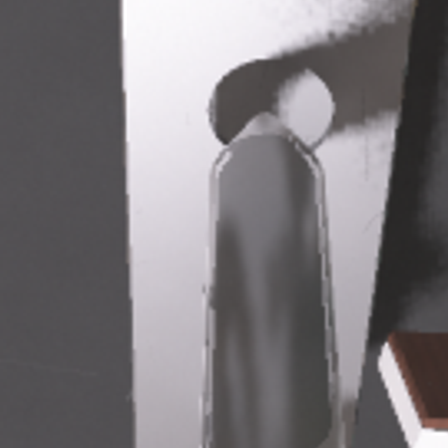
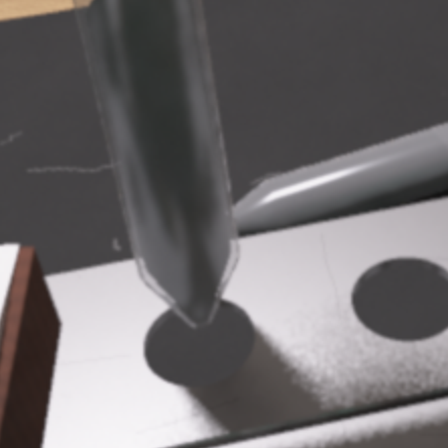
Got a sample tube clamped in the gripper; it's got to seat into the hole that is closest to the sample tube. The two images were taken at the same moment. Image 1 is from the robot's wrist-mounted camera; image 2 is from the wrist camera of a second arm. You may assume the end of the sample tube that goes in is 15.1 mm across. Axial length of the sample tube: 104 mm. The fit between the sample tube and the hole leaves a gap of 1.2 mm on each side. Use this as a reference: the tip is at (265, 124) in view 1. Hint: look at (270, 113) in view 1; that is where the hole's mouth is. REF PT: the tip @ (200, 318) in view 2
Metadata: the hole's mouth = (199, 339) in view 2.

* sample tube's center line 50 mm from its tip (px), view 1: (270, 376)
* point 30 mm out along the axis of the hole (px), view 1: (264, 248)
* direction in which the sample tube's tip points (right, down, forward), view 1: [-0.01, -0.71, 0.71]
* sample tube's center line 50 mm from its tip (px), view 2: (148, 53)
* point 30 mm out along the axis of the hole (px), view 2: (168, 193)
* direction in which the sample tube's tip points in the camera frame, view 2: [0.09, 0.82, 0.56]
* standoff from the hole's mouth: 3.9 mm
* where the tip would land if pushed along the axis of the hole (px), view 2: (203, 335)
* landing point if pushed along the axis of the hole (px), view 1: (266, 108)

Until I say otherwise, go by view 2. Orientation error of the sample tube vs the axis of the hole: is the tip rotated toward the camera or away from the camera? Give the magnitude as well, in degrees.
away, 2°

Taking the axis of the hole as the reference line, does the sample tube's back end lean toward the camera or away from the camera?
toward

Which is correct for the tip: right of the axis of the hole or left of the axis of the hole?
right

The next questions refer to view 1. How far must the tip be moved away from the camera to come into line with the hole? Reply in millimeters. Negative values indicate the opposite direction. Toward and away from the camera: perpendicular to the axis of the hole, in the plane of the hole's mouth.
0.8

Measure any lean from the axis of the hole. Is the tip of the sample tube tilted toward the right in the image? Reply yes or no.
no
